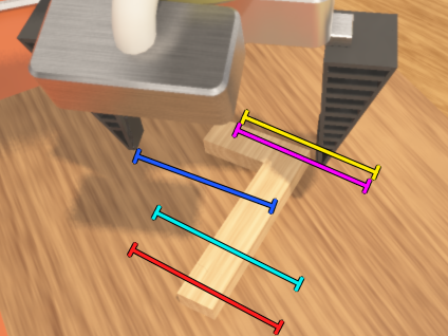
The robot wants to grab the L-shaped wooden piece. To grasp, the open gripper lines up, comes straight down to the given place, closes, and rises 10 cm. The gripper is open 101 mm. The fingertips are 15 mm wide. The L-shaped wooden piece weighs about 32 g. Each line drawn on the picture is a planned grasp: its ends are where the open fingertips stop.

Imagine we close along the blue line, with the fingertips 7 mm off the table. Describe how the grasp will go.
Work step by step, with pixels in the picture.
Open fingertips: [136, 156] and [273, 206]
Way in: a finger hits the L-shaped wooden piece at [279, 192].
Answer: A finger hits the L-shaped wooden piece on the way in.
